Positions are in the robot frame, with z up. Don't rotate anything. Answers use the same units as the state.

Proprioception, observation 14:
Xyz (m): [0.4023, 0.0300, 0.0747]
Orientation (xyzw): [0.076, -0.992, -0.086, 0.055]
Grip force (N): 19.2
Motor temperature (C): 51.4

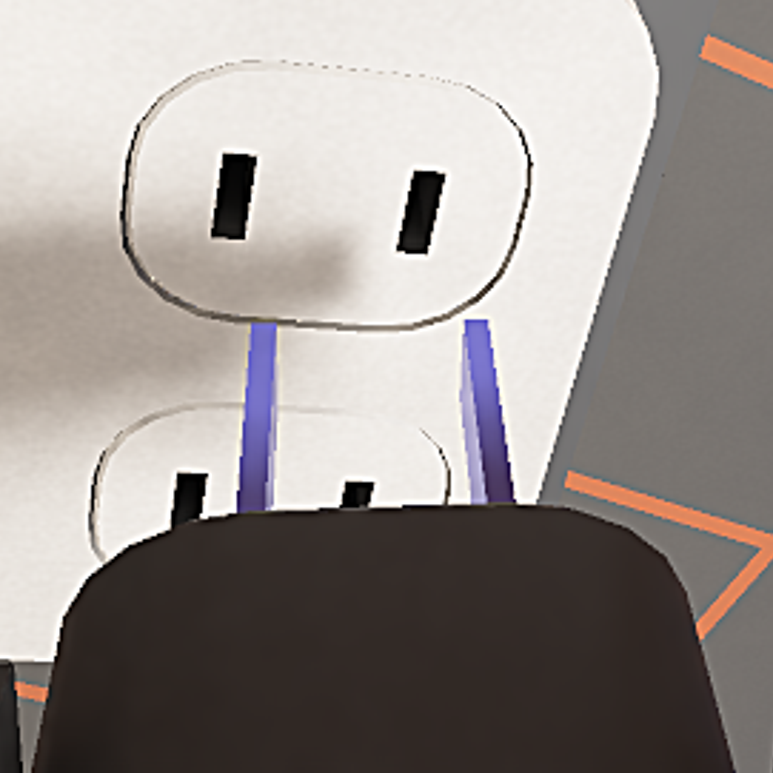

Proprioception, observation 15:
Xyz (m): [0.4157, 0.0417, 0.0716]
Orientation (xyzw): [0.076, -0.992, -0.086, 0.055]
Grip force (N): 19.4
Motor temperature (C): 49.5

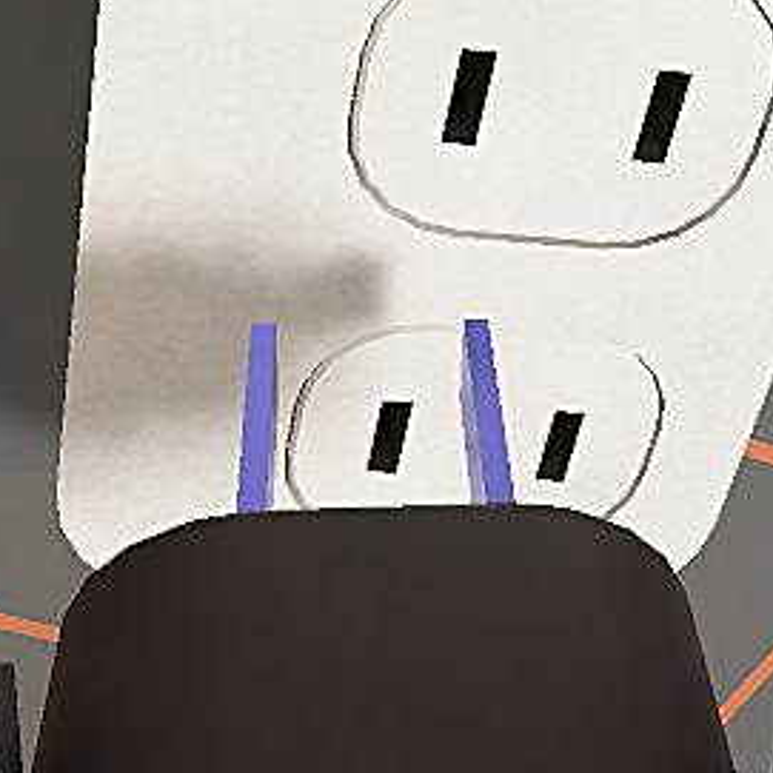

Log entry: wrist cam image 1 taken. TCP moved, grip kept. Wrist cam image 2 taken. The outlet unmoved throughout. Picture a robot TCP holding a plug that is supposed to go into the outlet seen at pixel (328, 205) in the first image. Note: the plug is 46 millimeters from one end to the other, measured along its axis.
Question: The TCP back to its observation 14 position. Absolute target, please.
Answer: [0.4023, 0.0300, 0.0747]
